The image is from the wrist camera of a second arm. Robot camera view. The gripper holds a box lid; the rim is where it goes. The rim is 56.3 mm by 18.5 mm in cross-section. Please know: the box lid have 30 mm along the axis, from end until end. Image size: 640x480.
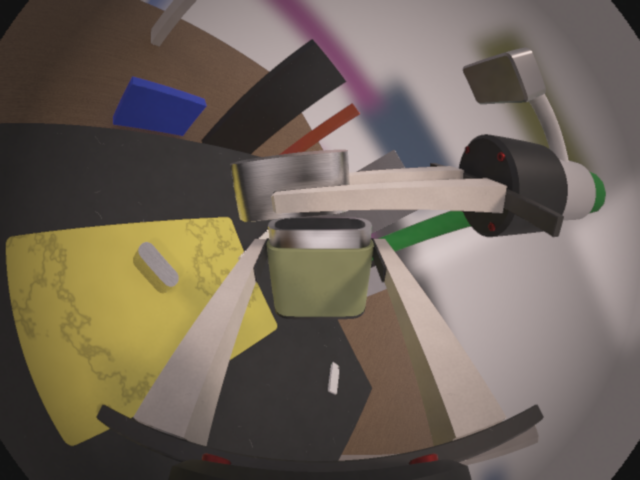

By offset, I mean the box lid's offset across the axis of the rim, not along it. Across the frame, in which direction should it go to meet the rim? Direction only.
right
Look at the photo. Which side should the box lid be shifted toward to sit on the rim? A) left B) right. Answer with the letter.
B
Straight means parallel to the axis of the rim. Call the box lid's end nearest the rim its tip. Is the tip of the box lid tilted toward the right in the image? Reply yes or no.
yes
